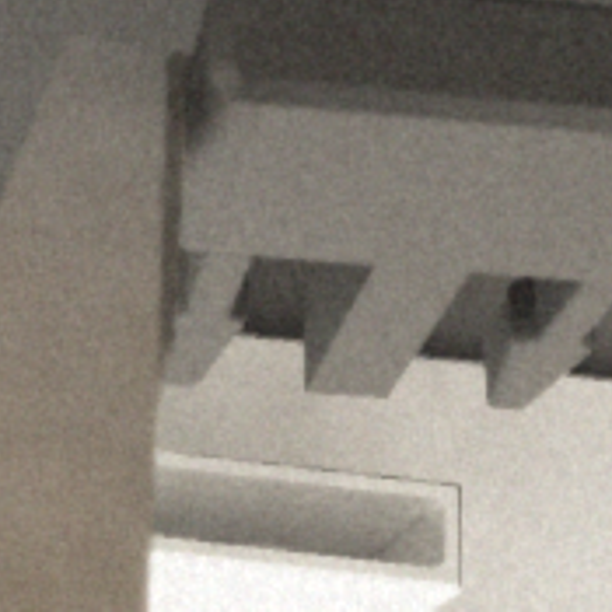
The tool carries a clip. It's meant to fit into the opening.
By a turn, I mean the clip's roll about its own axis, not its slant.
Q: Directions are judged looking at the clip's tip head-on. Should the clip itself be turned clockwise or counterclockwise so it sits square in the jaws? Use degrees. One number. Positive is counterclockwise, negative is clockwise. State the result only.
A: 6.8
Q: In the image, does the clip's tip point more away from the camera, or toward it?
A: away
